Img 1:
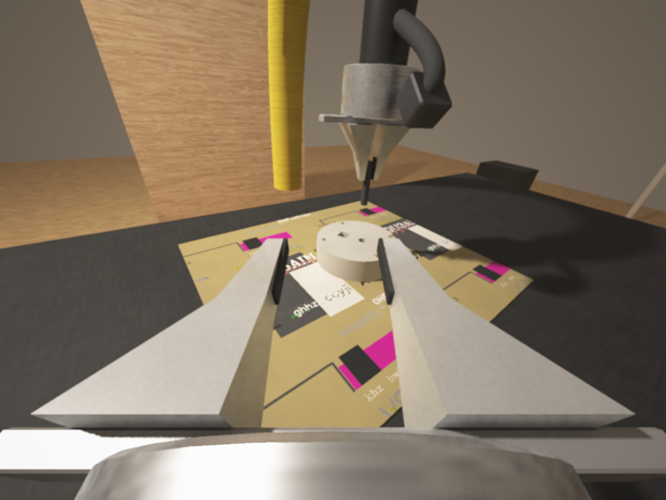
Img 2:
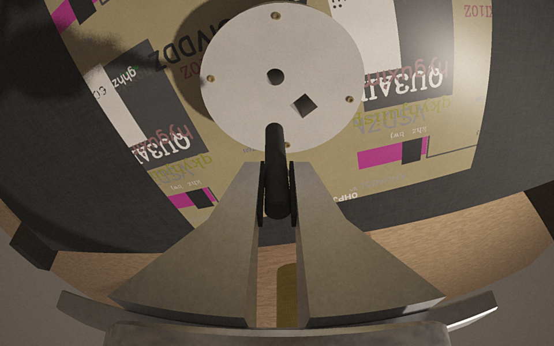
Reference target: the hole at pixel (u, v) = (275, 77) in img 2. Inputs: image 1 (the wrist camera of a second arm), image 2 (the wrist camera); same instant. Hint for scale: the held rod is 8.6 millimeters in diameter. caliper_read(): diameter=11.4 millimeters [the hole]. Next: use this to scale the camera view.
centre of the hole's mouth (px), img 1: [362, 240]
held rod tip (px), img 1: [363, 204]
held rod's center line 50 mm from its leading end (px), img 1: [369, 162]
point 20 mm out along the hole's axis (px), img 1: [364, 226]
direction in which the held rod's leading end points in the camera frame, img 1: [-0.04, 0.81, 0.58]
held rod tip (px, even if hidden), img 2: [274, 129]
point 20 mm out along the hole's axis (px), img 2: [274, 89]
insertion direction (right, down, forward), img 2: [0.00, -0.67, 0.74]
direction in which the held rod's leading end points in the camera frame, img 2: [-0.03, -0.64, 0.77]
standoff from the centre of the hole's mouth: 44.9 mm
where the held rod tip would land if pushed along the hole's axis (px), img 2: [274, 92]
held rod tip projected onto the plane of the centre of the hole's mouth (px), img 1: [359, 236]

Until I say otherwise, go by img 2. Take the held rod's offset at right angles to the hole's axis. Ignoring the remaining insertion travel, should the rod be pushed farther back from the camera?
No.

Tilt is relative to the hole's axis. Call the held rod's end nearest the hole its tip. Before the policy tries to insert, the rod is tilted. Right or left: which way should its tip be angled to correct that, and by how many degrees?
Right, 2 degrees

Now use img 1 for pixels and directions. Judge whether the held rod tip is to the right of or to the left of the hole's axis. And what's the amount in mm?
left, 4.8 mm

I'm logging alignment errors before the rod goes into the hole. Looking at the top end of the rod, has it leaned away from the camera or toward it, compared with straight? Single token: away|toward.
toward

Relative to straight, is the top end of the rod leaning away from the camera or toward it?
It leans 3 degrees toward the camera.
